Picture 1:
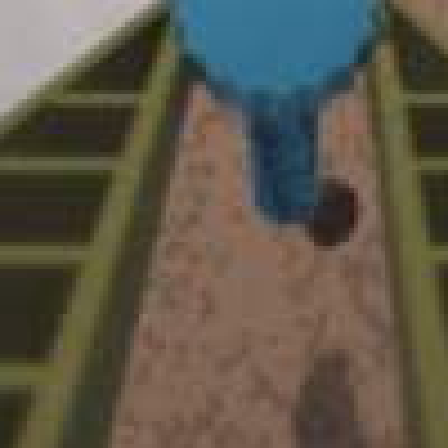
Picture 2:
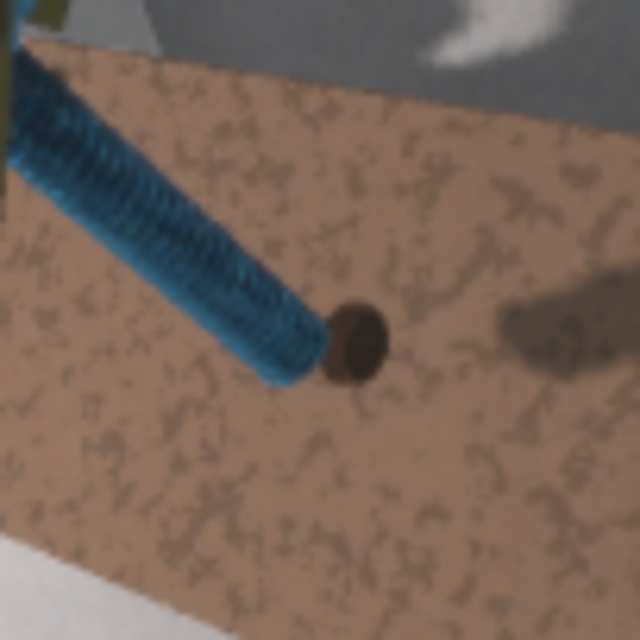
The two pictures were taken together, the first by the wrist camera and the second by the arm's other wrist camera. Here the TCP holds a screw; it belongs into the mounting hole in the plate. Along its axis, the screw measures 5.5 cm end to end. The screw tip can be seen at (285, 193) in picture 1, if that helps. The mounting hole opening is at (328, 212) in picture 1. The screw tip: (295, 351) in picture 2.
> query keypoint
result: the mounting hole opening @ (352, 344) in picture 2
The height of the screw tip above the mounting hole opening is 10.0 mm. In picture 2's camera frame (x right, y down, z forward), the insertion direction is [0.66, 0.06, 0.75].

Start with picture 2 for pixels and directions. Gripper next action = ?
Swing the screw's back end 19° toward the bottom of the picture and 8° to the near side, pivoting on its leading end. Shift the screw 1.9 mm toward the top of the picture and 0.7 mm to the far side. Then slide it straight in.
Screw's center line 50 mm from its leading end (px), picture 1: (276, 12)
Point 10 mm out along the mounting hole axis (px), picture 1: (300, 189)
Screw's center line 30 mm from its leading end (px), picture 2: (94, 175)
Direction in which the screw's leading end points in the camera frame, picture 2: [0.63, 0.41, 0.66]
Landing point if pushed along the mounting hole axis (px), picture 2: (353, 364)
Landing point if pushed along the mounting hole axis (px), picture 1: (314, 215)
